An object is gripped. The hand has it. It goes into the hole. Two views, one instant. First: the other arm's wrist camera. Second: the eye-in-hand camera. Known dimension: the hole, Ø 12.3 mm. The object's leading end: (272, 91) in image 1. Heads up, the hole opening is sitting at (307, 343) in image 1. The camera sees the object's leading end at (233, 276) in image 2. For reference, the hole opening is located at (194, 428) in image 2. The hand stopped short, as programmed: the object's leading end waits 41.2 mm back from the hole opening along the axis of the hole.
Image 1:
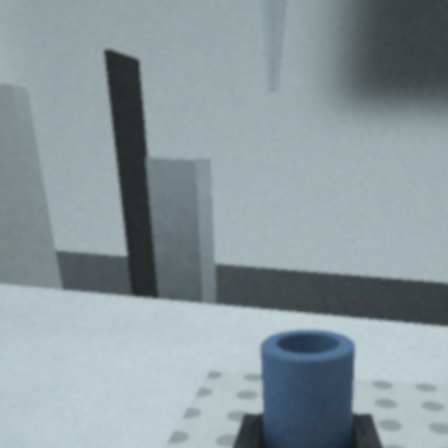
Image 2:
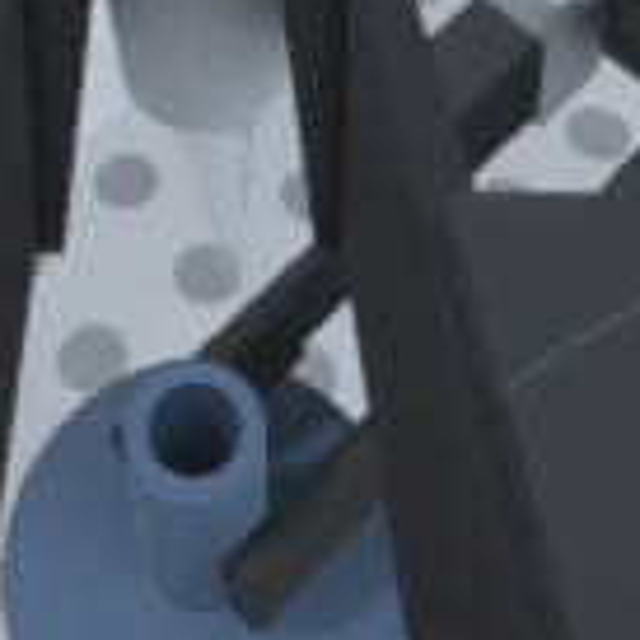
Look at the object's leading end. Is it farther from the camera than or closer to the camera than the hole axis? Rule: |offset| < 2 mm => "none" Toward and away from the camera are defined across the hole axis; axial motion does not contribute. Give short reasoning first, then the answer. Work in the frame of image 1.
Image 1: tip at (272, 91), hole at (307, 343)
Image 2: tip at (233, 276), hole at (194, 428)
Let g be the gap along the axis, d the offset away from image 1's camera, and s the offset to the right in image 1
s ≈ -5.5 mm
In image 1 it looks 38.1 mm out along the axis: 0.95 g + 0.32 d + 0.01 s = 38.1
In image 2 it looks 5.7 mm across the axis (right is positive): -0.79 d - 0.61 s = 5.7
Solving: g = 41.2 mm, d = -3.0 mm
=> closer

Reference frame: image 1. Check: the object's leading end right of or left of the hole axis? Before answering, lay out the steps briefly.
Tip at (272, 91), hole at (307, 343)
Gap along the axis ≈ 41.2 mm
Pushed straight in, it lands at (279, 348)
Its miss has a component of 28.7 px left
Scale that way ≈ 5.24 px/mm
Offset = 28.7 / 5.24 = 5.5 mm
=> left

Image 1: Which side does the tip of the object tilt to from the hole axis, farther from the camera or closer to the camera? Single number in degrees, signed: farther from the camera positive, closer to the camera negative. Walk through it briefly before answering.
Tip at (272, 91)
10 mm back along its center line: (272, 10)
If it were straight, that would be at (270, 10)
The difference has a component of 0.6 px farther from the camera
At about 1.74 px/mm, that's 0.6 / 1.74 = 0.3 mm
Its back end leans asin(0.3 / 10) = 2° that way, so its tip points closer to the camera
=> -2
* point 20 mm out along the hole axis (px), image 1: (307, 234)
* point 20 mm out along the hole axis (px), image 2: (187, 354)
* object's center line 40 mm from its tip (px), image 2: (203, 46)
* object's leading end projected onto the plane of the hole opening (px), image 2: (240, 443)
